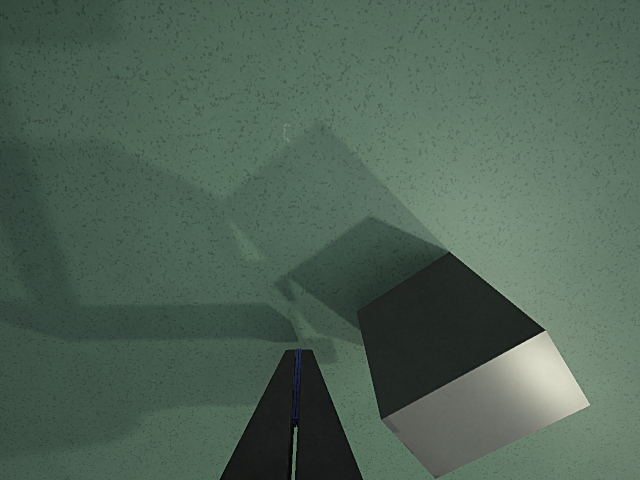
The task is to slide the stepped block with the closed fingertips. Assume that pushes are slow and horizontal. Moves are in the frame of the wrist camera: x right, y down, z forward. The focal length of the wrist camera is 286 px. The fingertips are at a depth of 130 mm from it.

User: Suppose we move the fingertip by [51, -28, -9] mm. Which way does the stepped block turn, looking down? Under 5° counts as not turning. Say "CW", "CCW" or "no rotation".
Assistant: CW

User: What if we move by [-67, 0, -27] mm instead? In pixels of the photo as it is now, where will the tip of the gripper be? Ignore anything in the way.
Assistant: [109, 384]
